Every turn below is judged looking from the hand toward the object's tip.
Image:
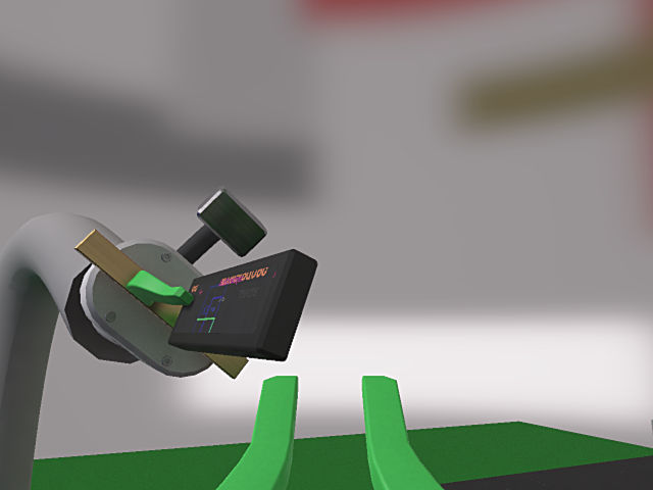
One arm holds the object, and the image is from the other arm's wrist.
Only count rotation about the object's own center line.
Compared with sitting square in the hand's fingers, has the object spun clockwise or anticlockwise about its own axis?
clockwise
